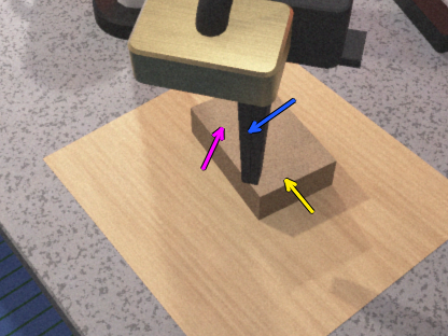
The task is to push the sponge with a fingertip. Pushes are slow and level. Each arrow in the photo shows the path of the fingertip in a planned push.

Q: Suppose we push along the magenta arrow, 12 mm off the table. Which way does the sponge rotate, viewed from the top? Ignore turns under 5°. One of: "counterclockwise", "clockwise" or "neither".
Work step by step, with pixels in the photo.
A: The push goes from (203, 168) to (221, 129).
In the photo, it goes mostly up.
The center of mass is at (260, 145).
The push's line passes left of the center of mass.
Pushing up, left of the center of mass, turns it clockwise.
Answer: clockwise
